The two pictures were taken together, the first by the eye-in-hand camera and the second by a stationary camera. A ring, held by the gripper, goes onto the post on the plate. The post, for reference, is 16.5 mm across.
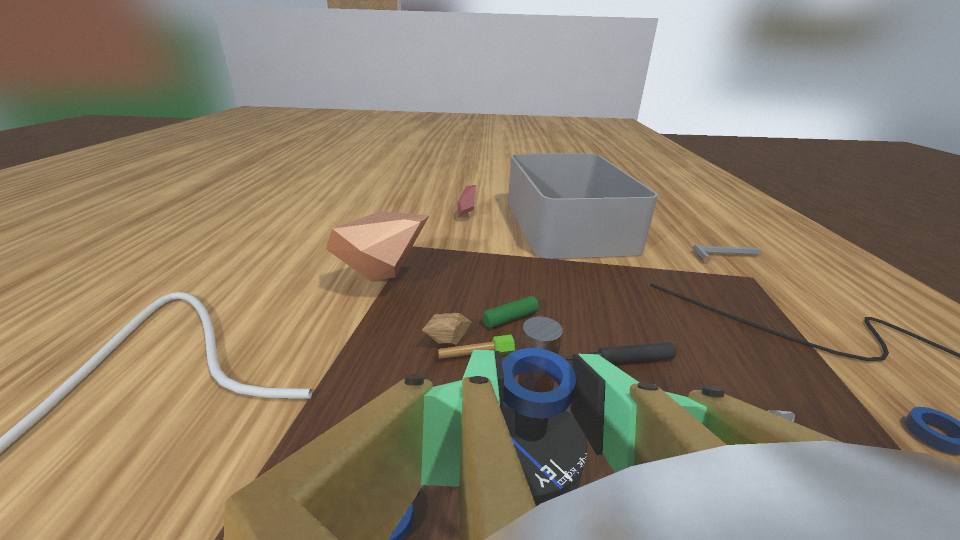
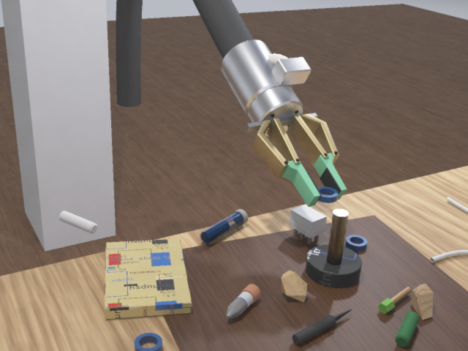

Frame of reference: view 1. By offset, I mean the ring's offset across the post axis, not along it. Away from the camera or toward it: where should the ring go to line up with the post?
Away from it

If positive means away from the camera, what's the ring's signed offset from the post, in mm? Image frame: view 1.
-34.9 mm

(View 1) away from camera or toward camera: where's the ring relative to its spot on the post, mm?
toward camera, 34.9 mm
